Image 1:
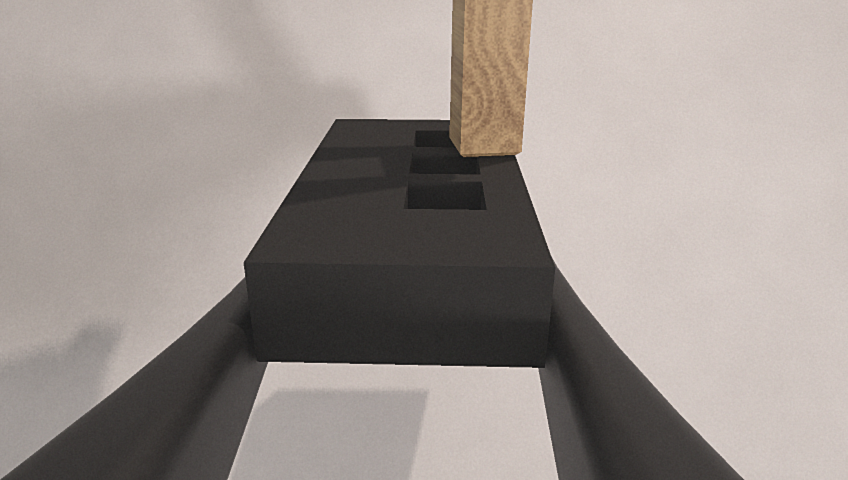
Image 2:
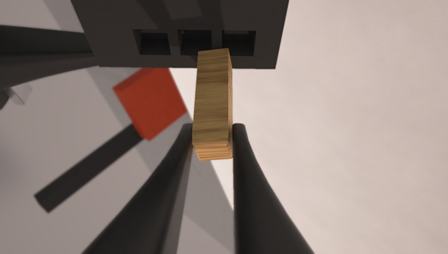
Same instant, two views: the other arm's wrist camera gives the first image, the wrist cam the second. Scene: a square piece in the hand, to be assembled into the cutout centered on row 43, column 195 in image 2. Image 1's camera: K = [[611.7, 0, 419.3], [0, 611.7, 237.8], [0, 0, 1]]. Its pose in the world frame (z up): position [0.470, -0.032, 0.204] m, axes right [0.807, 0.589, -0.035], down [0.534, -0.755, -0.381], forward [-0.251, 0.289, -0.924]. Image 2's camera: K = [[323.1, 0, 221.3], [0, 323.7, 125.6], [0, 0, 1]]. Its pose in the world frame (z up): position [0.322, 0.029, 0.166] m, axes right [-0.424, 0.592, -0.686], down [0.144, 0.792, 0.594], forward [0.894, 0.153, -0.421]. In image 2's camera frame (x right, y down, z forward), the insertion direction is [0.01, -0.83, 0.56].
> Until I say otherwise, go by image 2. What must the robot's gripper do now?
Turn the square piece 9.5° clockwise, as seen from its tail end. Shift the square piece 8.7 mm left and 7.4 mm closer to the camera. Then slide it straight in.
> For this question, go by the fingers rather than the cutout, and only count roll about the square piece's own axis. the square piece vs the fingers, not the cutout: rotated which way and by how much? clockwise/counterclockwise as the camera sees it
counterclockwise, 8.3°
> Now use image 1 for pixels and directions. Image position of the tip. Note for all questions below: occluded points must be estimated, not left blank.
[484, 148]
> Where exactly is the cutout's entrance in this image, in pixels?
[444, 162]
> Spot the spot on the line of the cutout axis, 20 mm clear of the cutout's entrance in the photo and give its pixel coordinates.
[446, 55]
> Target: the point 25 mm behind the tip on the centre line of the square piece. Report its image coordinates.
[490, 18]
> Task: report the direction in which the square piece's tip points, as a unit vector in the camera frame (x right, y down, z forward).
[0.00, 0.91, 0.42]
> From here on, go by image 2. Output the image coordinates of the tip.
[215, 59]
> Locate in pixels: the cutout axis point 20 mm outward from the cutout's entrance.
[192, 81]
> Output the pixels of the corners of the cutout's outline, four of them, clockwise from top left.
[176, 29], [211, 30], [212, 55], [180, 55]
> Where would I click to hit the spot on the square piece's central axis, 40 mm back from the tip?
[213, 141]
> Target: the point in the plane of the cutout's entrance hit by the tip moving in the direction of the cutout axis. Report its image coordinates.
[215, 58]
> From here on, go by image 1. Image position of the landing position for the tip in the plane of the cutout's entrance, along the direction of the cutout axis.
[483, 151]
